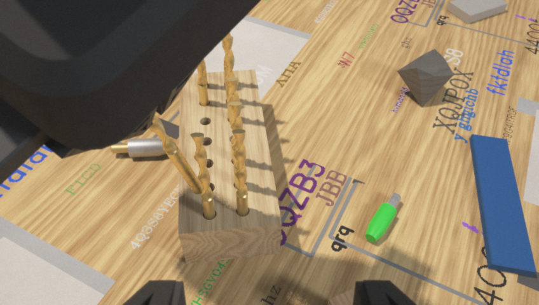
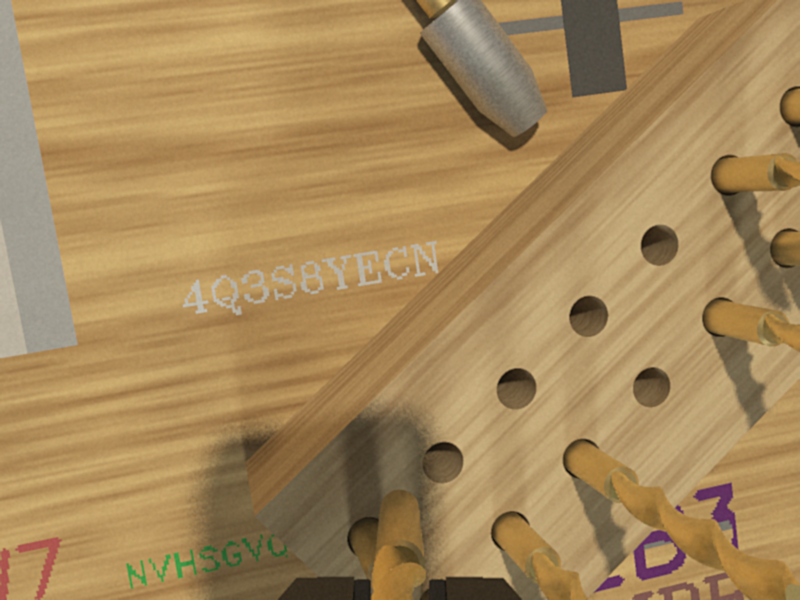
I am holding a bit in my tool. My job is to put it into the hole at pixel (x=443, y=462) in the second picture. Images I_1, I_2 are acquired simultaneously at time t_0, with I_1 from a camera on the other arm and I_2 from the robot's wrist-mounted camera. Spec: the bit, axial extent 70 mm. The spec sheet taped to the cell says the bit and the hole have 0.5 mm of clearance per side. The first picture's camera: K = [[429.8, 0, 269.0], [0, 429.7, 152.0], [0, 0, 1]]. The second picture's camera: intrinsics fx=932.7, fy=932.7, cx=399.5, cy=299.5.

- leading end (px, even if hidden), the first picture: (199, 189)
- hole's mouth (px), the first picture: (208, 187)
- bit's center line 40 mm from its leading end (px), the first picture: (162, 136)
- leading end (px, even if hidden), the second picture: (399, 508)
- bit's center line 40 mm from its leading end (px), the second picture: (399, 588)
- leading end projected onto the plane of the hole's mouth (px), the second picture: (385, 486)
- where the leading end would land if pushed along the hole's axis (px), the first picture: (201, 202)
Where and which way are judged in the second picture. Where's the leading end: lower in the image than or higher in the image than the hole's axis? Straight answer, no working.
lower
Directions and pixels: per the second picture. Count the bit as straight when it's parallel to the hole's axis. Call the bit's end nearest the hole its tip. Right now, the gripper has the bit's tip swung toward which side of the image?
Right
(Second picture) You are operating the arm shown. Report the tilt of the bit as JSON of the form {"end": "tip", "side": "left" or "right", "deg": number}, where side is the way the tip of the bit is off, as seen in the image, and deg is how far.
{"end": "tip", "side": "right", "deg": 12}
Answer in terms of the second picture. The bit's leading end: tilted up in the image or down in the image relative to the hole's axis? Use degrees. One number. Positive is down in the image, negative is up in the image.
8
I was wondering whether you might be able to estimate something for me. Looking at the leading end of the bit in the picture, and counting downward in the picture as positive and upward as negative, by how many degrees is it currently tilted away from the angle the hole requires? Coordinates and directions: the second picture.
+8°
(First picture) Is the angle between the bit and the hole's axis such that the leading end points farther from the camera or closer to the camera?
farther
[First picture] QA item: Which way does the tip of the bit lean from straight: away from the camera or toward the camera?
The tip leans 2° away from the camera.
